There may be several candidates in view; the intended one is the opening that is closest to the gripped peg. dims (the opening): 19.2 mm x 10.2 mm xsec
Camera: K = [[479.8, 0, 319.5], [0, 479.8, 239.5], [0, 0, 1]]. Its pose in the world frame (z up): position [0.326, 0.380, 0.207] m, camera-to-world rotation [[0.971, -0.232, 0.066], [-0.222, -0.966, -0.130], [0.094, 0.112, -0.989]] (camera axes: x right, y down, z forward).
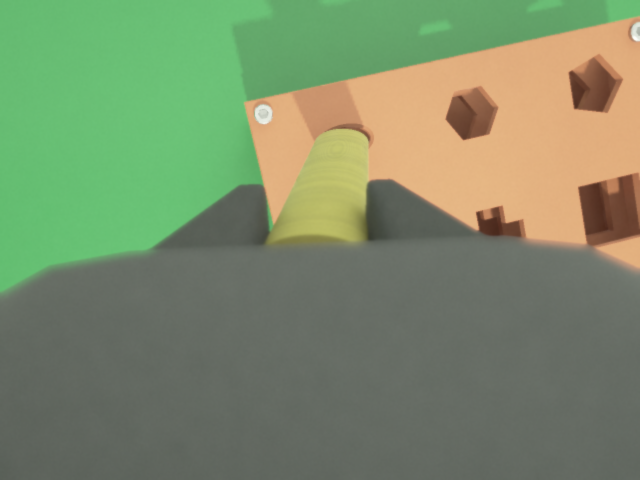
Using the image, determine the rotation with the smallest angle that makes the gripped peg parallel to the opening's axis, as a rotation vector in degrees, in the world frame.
[-14, 14, 0]
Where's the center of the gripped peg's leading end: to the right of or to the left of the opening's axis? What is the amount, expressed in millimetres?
Left, 1.7 mm
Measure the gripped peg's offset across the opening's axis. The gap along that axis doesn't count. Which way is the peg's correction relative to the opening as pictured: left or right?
Right
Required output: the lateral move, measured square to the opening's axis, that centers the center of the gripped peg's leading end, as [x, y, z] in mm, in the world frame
[1.8, 0.2, 0.0]
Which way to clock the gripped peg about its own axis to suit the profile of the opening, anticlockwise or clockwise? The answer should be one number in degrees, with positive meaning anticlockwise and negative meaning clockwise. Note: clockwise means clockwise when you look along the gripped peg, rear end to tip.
10
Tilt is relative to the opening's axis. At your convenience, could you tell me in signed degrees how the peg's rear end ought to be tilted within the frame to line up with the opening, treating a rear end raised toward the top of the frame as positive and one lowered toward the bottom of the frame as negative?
+17°
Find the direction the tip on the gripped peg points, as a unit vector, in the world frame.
[0.24, 0.24, -0.94]
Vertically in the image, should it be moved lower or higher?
Higher
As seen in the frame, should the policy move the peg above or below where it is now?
Above
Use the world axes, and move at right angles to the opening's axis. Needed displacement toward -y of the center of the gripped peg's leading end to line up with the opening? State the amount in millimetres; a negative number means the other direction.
-0.2
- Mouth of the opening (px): [344, 141]
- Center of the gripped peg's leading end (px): [341, 142]
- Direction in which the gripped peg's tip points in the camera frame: [0.09, -0.40, 0.91]
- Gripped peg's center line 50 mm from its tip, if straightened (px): [370, 124]
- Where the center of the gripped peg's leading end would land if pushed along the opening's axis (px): [339, 143]
